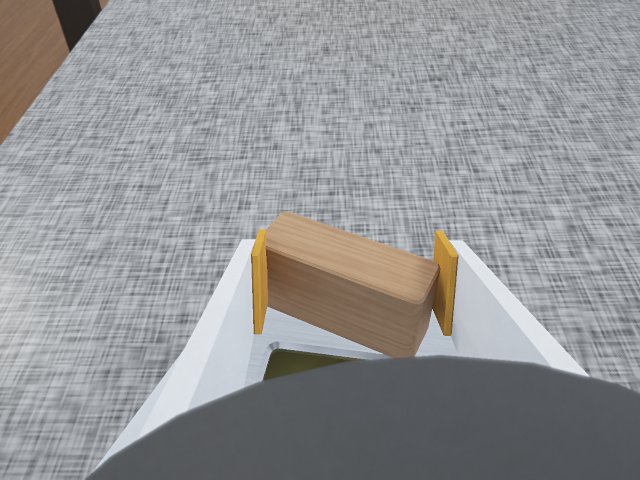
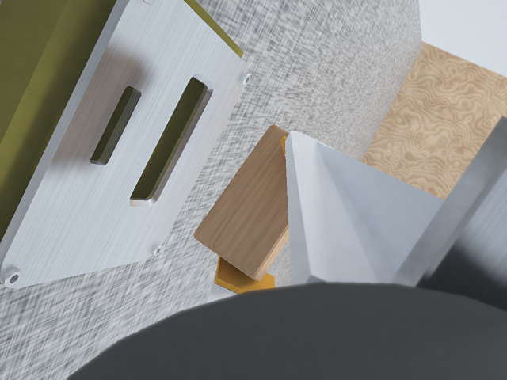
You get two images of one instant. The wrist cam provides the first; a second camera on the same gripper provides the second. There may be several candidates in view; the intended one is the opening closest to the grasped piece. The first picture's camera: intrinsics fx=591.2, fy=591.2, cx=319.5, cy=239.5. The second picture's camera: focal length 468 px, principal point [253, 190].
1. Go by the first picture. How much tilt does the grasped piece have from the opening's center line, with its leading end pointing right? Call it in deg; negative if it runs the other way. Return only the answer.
-2.6
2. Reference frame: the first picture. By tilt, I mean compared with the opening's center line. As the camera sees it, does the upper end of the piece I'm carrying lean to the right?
Yes
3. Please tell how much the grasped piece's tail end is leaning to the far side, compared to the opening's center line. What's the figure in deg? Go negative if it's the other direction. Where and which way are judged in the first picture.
-0.2
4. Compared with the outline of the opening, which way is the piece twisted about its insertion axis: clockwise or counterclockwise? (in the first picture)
It's twisted clockwise.
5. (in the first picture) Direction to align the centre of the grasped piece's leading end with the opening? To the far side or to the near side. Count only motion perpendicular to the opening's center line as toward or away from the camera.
near side
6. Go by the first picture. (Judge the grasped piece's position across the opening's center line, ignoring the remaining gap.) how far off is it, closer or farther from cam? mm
farther, 2.0 mm
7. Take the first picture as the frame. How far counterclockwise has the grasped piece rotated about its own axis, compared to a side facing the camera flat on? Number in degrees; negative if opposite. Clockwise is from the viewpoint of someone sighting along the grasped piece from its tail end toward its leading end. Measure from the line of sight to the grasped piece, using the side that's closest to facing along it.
-23.3
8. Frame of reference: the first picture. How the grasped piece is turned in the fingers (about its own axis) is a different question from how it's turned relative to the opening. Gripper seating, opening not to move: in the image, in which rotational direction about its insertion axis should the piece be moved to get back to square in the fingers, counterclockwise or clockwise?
Counterclockwise
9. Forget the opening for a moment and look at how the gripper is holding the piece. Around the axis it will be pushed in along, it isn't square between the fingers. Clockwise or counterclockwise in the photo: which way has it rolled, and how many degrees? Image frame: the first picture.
clockwise, 27.1 degrees
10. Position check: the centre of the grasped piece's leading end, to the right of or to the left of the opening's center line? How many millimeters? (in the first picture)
right, 2.0 mm
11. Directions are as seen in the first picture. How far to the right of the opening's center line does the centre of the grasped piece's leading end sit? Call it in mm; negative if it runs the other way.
2.0
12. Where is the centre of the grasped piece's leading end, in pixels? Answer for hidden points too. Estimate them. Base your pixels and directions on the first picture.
[343, 314]
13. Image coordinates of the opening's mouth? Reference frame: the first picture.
[338, 375]
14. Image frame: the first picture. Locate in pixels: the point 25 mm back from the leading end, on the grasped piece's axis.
[346, 257]
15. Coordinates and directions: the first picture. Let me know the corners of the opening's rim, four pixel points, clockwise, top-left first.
[271, 344], [417, 363], [413, 409], [258, 388]
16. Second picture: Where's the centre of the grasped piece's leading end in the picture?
[236, 184]
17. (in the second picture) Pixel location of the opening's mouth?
[172, 143]
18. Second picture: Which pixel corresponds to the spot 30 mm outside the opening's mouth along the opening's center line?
[236, 179]
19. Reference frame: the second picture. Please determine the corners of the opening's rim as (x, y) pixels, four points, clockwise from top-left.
[194, 76], [212, 88], [154, 202], [130, 202]
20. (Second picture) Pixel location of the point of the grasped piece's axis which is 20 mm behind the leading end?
[280, 211]
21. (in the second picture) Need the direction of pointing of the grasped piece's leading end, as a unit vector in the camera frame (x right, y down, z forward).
[-0.82, -0.52, 0.25]
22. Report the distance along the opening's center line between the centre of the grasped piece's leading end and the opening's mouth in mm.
30.3 mm
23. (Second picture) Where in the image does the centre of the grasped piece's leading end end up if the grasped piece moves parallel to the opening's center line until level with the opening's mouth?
[173, 147]
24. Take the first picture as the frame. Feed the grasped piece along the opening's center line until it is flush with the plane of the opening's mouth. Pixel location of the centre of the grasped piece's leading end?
[344, 370]
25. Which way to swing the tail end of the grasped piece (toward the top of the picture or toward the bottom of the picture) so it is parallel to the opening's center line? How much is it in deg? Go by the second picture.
up, 2.5°
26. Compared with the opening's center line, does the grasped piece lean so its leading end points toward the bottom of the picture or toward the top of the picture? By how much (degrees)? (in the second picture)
up, 2.5°
